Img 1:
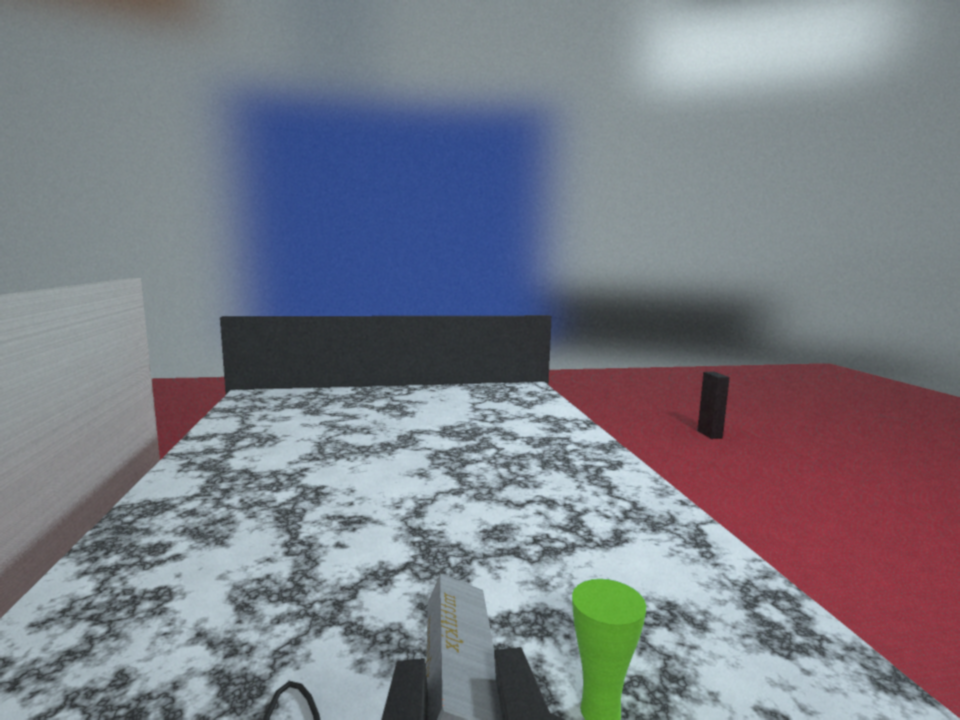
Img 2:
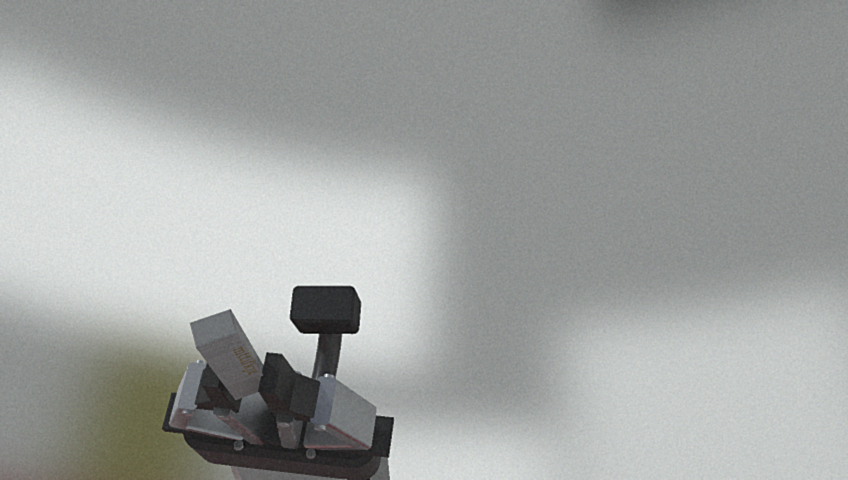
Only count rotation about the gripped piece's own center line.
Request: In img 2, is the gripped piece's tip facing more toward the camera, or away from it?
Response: toward
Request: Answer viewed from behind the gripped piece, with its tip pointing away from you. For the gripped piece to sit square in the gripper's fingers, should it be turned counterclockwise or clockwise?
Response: counterclockwise
